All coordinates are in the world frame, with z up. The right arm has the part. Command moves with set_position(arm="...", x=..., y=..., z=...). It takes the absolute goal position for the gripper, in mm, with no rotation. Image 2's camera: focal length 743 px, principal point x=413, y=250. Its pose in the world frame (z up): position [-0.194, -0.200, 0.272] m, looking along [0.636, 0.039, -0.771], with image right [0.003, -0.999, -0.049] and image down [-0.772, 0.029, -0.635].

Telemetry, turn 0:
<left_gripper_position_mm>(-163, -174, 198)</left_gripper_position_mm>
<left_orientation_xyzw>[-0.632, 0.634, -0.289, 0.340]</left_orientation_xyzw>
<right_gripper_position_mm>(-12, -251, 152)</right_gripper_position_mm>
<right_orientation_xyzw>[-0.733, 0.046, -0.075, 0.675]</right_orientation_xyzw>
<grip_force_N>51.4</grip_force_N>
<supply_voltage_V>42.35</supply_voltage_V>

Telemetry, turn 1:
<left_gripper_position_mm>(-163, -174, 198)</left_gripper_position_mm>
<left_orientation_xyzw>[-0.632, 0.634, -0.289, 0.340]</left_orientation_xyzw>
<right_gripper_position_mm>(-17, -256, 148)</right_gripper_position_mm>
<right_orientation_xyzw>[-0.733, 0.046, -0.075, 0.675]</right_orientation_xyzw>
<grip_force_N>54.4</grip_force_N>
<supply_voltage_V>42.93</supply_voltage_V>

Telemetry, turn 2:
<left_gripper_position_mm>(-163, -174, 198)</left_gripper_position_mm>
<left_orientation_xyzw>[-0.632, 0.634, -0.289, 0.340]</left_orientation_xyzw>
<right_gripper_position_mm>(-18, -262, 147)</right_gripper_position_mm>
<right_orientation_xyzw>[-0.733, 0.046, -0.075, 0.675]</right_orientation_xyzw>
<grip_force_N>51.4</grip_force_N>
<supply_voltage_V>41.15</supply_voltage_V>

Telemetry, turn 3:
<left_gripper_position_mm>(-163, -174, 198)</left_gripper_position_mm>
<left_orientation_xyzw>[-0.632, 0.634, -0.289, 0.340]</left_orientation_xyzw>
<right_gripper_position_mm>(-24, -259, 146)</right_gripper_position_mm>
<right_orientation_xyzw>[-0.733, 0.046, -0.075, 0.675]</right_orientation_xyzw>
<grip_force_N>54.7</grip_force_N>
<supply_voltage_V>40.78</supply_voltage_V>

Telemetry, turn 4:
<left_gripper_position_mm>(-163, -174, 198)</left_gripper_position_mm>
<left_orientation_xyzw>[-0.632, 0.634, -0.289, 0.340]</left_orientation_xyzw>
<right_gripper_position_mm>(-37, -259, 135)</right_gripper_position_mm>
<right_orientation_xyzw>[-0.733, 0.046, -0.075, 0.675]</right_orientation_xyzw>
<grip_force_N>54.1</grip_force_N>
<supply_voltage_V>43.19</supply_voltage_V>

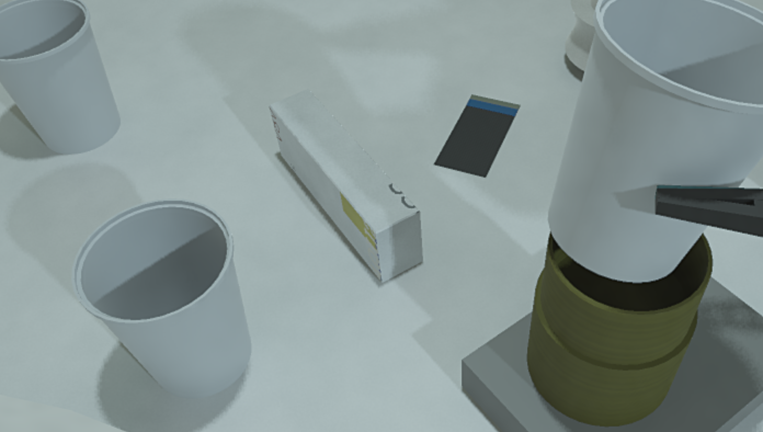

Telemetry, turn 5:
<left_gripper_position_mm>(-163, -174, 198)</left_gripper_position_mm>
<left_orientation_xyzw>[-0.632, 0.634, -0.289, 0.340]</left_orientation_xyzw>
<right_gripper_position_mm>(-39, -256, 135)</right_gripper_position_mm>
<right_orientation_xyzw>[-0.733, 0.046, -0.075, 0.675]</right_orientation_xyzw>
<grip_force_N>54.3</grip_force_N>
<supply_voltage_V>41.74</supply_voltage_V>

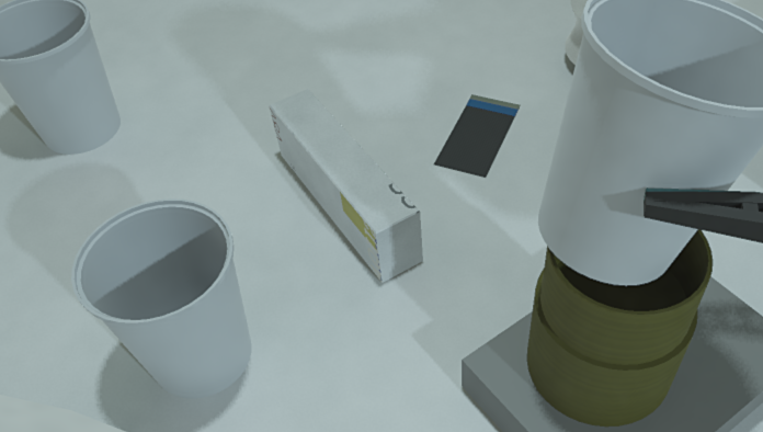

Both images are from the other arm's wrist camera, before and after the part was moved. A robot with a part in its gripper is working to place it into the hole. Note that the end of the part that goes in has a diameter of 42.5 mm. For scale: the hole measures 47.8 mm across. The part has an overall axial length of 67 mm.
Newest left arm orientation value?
[-0.632, 0.634, -0.289, 0.340]
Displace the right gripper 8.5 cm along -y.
set_position(arm="right", x=-39, y=-341, z=135)
